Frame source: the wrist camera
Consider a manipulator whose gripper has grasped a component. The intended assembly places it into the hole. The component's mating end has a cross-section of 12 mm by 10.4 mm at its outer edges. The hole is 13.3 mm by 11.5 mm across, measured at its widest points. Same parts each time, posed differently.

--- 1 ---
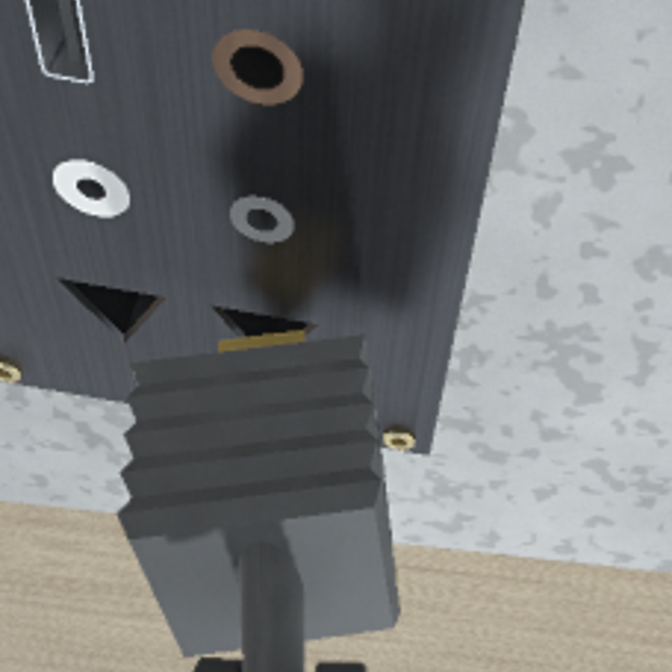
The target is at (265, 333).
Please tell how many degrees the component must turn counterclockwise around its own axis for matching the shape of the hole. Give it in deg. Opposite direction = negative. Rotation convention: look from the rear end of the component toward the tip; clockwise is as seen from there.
-9
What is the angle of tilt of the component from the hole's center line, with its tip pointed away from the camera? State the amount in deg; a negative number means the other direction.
10
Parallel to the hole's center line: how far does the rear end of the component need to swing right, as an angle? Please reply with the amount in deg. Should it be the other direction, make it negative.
-12
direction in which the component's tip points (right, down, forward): [-0.14, -0.75, 0.65]

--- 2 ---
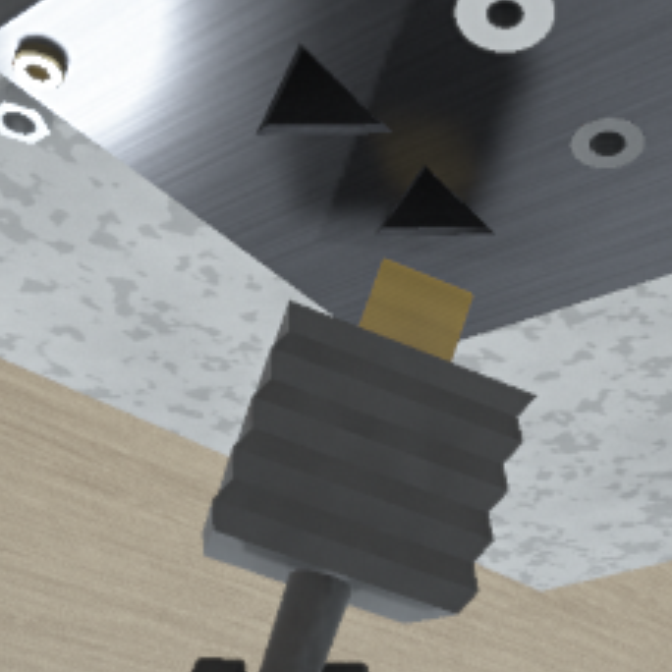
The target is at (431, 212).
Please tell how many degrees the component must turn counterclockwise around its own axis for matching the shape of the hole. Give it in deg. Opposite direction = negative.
-39
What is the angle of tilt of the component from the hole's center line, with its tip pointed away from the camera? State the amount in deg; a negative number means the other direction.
-11
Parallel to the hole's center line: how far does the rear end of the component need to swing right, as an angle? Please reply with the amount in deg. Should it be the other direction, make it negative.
14
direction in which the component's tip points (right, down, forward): [0.29, -0.91, 0.30]

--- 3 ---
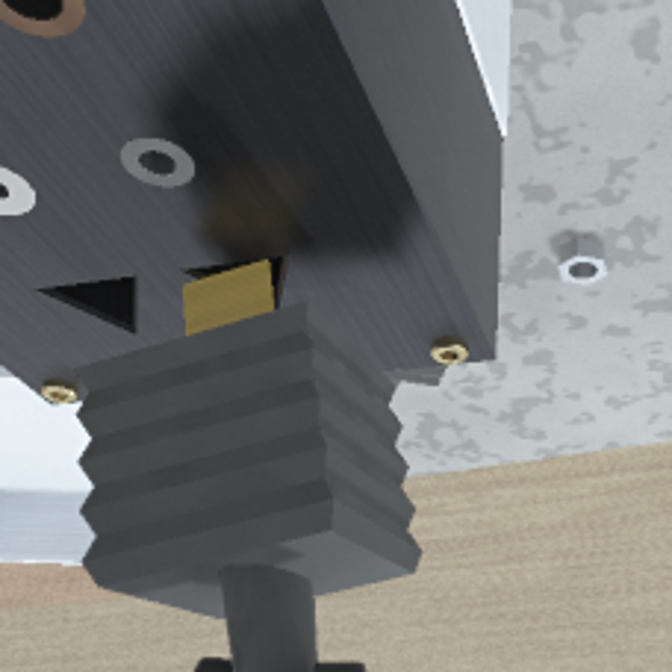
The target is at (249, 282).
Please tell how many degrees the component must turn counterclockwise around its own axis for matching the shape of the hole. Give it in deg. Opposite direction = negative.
-1
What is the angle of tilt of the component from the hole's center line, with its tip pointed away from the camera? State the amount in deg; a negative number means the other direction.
-4
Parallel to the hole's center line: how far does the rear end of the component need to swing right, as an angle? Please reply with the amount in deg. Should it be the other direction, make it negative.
-13
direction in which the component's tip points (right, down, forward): [-0.17, -0.92, 0.36]

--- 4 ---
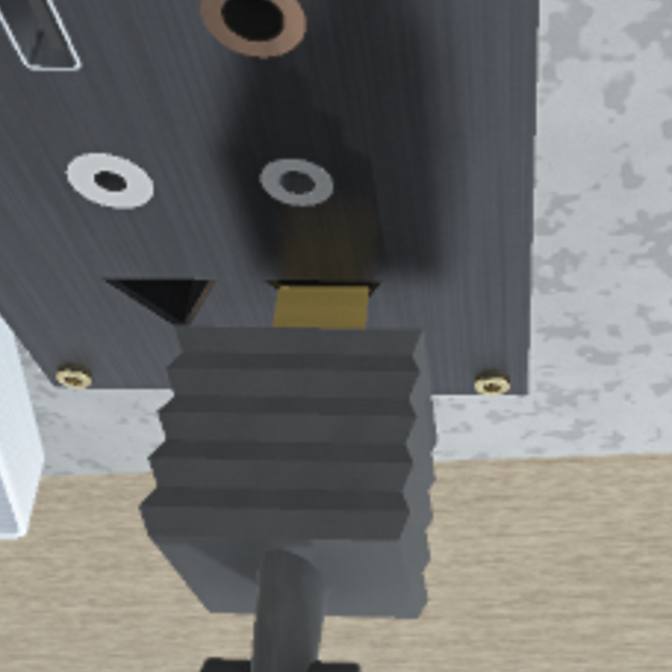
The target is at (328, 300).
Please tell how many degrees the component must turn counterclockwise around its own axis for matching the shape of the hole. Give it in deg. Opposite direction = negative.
0
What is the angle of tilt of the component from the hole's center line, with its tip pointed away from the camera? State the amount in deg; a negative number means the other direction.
0
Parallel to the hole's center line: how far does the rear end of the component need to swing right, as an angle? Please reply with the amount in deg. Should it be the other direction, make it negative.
0
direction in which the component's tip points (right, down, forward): [0.04, -0.88, 0.48]

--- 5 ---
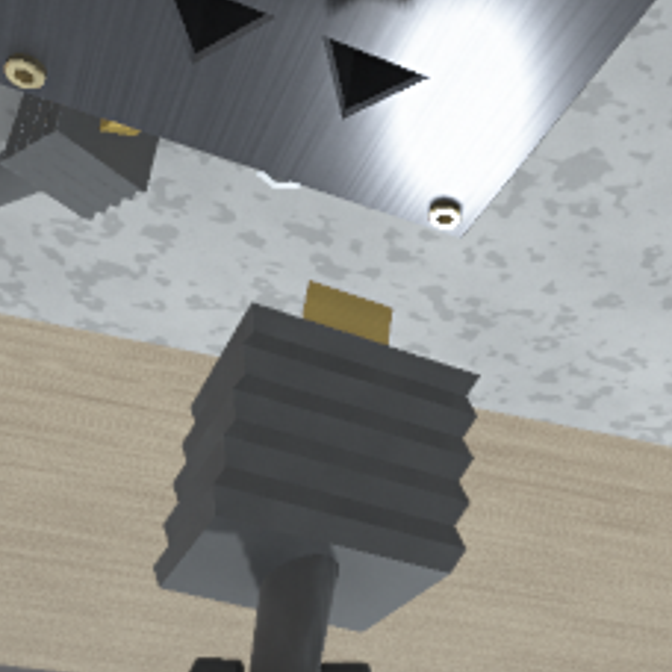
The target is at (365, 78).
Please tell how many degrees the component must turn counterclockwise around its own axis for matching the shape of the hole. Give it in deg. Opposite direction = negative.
0
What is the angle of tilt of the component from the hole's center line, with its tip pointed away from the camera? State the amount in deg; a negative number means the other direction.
1
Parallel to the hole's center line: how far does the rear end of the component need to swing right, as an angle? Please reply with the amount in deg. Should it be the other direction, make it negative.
2
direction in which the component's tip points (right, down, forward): [0.08, -0.87, 0.49]

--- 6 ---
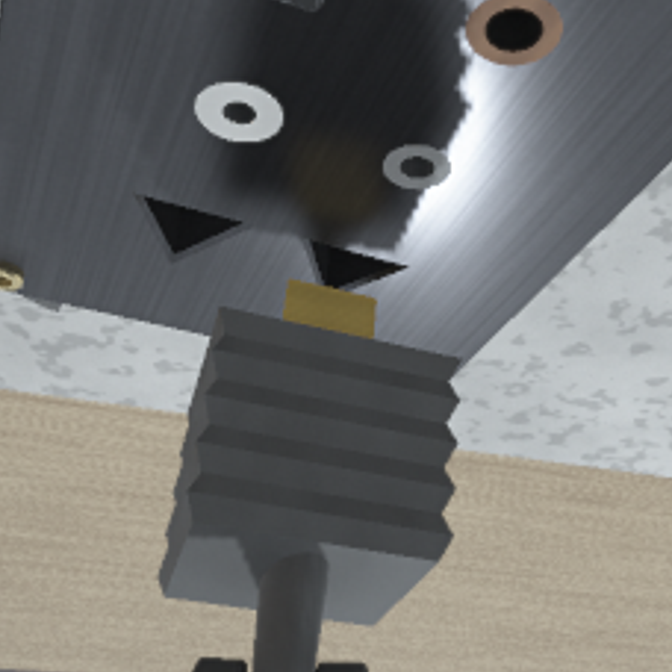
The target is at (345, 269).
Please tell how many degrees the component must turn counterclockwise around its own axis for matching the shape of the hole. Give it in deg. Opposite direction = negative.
-7
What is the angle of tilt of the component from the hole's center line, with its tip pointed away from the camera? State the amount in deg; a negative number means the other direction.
1
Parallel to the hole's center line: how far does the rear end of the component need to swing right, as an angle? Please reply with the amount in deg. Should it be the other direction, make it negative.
3
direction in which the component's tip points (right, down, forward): [0.04, -0.88, 0.48]

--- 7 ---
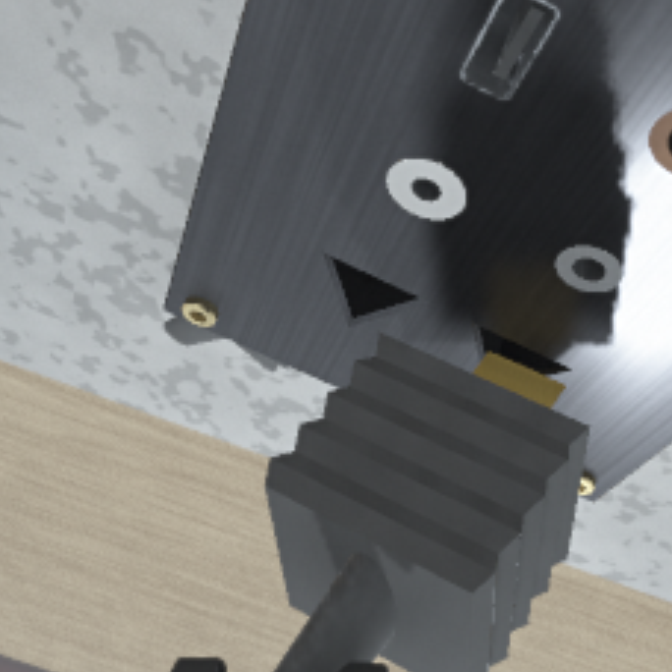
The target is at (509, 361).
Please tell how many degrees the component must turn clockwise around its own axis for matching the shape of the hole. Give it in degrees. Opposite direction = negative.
23
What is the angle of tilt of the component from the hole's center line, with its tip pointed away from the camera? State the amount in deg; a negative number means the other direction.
4
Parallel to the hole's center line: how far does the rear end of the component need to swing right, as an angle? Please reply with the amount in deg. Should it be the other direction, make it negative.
16
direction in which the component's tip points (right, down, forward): [0.50, -0.66, 0.56]
